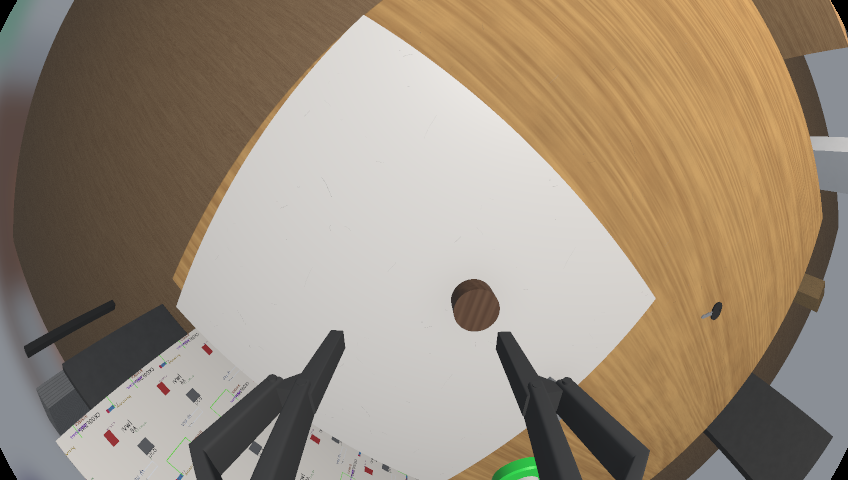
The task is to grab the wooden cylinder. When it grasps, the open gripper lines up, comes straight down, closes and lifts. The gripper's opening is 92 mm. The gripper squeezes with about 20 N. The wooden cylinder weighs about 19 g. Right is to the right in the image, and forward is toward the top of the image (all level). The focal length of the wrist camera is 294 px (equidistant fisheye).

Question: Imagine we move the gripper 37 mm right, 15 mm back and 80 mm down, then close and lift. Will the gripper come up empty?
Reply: No
